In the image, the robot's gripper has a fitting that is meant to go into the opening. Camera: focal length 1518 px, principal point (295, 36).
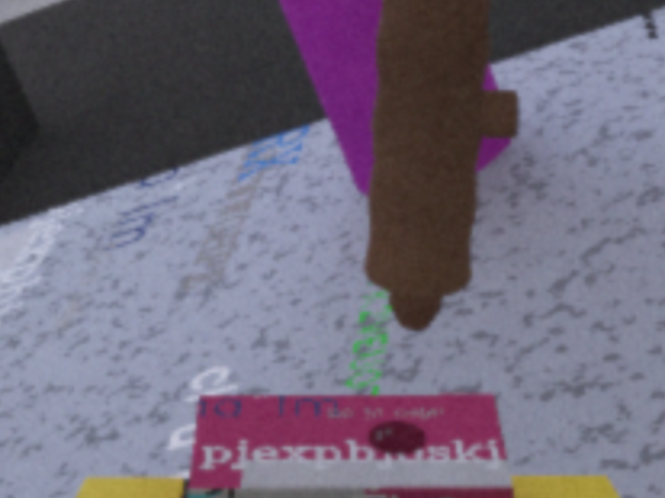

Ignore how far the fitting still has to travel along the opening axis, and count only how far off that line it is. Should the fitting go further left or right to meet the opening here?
left
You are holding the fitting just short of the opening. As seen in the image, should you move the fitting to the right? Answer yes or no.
No
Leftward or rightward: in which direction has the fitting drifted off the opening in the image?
Rightward
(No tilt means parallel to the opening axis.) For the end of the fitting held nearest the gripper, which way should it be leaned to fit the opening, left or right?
left
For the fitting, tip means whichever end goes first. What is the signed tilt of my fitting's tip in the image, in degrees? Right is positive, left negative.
-2°
